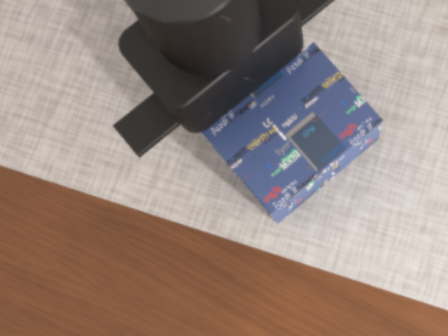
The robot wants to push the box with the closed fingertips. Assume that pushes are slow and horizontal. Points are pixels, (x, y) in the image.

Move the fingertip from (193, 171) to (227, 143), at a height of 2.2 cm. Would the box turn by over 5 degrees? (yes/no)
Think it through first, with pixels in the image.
In the image, it goes mostly right.
The center of mass is at (295, 136).
The push's line passes above the center of mass.
Pushing right, above the center of mass, turns it clockwise.
Answer: yes
